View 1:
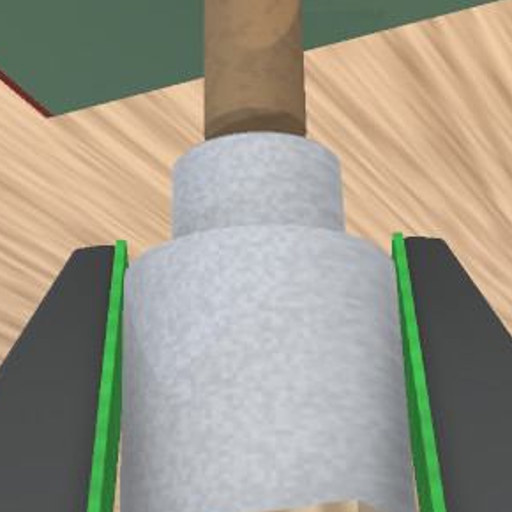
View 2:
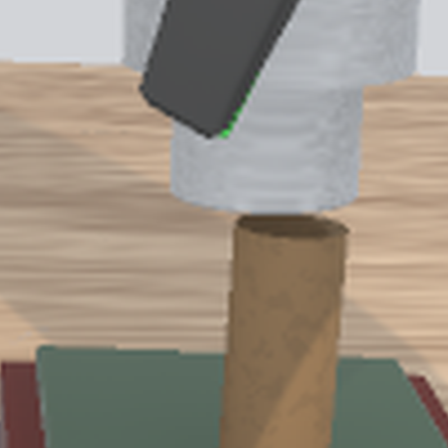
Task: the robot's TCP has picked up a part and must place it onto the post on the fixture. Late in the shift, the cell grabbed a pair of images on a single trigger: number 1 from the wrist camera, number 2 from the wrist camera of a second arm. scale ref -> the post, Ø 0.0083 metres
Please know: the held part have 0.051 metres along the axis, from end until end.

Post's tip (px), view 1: (255,134)
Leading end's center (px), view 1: (256,169)
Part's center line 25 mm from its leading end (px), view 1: (267,478)
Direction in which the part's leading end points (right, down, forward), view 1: [-0.05, -0.89, 0.46]
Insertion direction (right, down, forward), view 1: [-0.04, -0.87, 0.49]
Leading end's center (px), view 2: (263,194)
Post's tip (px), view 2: (291,225)
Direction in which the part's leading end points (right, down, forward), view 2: [-0.02, 0.95, 0.30]
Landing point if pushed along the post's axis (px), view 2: (261,221)
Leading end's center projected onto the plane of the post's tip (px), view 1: (256,147)

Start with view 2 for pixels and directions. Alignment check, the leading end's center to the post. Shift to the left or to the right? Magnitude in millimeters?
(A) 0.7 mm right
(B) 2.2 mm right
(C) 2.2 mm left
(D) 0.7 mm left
B

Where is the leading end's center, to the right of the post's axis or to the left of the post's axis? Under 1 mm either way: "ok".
Left

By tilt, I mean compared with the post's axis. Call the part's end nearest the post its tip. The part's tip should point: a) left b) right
a

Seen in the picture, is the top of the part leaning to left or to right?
left

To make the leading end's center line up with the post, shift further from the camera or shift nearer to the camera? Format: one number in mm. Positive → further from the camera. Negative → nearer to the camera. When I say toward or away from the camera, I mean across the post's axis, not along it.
-0.6

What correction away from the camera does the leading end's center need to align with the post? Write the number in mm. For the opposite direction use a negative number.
-0.6

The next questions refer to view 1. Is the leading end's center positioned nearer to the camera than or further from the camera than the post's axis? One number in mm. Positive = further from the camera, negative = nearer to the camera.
+2.3

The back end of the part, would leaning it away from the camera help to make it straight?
No

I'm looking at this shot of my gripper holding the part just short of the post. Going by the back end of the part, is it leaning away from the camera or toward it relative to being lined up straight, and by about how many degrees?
Away from the camera, 2°
